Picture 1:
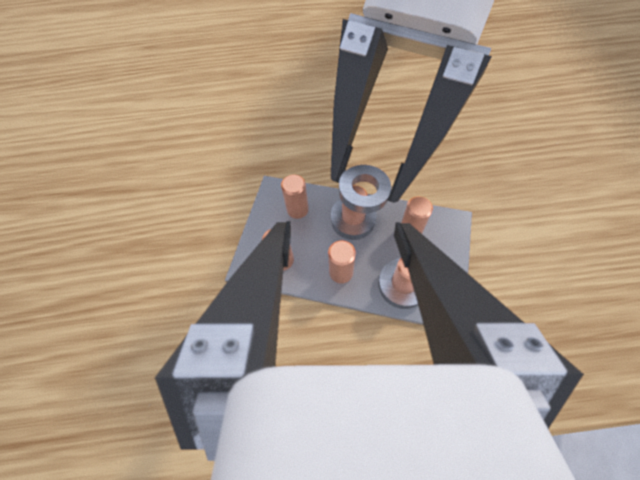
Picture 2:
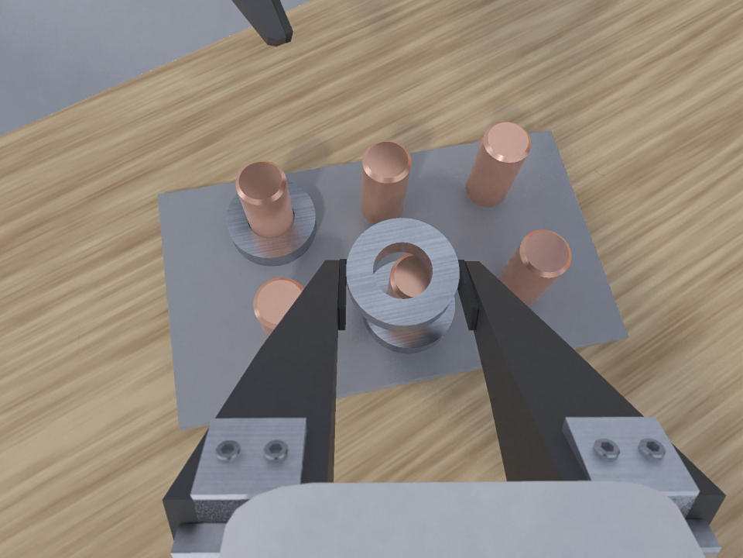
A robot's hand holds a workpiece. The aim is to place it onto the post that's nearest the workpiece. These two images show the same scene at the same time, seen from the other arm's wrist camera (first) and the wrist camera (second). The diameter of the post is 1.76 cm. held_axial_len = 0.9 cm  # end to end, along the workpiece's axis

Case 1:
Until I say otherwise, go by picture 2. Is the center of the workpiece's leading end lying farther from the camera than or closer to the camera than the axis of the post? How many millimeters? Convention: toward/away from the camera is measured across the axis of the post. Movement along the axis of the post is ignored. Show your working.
Picture 2: leading end at (401, 278), post at (417, 276)
Picture 1: leading end at (363, 192), post at (355, 194)
Let g be the gap along the axis, d the offset away from picture 2's camera, and s the offset to the right in picture 2
s ≈ -4.7 mm
In picture 2 it looks -2.4 mm out along the axis: 0.37 g + 0.93 d + 0.03 s = -2.4
In picture 1 it looks 1.7 mm out along the axis: 0.55 g - 0.69 d + 0.47 s = 1.7
Solving: g = 2.7 mm, d = -3.5 mm
Answer: Closer, 3.5 mm

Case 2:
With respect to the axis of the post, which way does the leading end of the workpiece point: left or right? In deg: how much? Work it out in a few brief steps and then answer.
Leading end at (401, 278)
10 mm back along its center line: (403, 268)
If it were straight, that would be at (403, 267)
The difference has a component of 0.4 px left
At about 3.29 px/mm, that's 0.4 / 3.29 = 0.1 mm
Its back end leans asin(0.1 / 10) = 1° that way, so its leading end points right
Answer: Right, 1°

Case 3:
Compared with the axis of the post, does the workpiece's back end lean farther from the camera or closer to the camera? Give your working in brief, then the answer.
Leading end at (401, 278)
10 mm back along its center line: (403, 268)
If it were straight, that would be at (403, 267)
The difference has a component of 1.6 px closer to the camera
At about 3.05 px/mm, that's 1.6 / 3.05 = 0.5 mm
Its back end leans asin(0.5 / 10) = 3° that way, so its leading end points farther from the camera
Answer: Closer
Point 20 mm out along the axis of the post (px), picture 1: (356, 177)
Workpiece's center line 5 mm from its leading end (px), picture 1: (364, 188)
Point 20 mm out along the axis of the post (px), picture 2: (424, 251)
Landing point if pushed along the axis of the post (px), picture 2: (400, 282)
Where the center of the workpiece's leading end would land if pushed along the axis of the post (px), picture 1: (363, 194)
